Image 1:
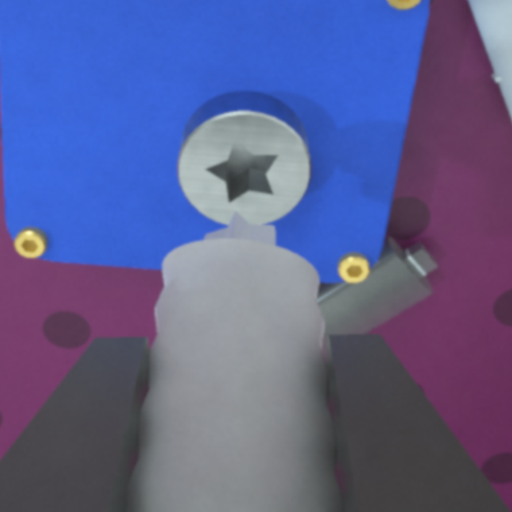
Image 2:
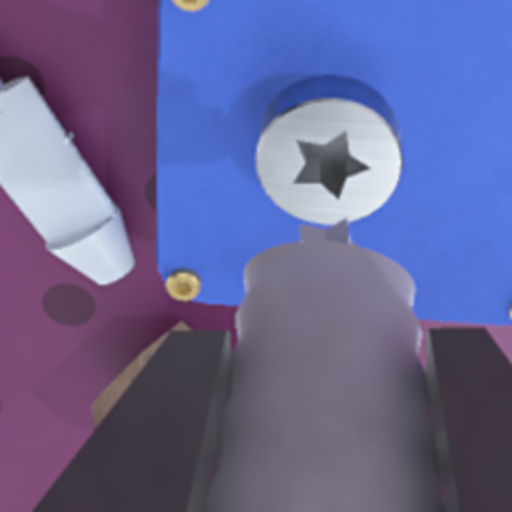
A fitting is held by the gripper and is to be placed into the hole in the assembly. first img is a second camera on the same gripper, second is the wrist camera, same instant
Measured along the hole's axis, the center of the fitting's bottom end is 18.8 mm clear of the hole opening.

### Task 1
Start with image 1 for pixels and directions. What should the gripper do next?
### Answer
Tilt the fitting's back end 3° nearer to the camera, pivoting on its tip. Twist it 3° anticlockwise, as seen from its back end. Move the fitting 0.6 mm further from the camera. Then guide it straight in.
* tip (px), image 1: [241, 238]
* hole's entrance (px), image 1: [244, 172]
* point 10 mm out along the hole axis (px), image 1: [243, 206]
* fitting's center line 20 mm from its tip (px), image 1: [239, 349]
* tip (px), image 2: [329, 247]
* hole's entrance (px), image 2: [329, 164]
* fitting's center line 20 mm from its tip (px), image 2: [328, 358]
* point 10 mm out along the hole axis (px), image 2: [328, 203]
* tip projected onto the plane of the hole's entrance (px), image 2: [331, 168]
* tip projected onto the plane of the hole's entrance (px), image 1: [242, 169]
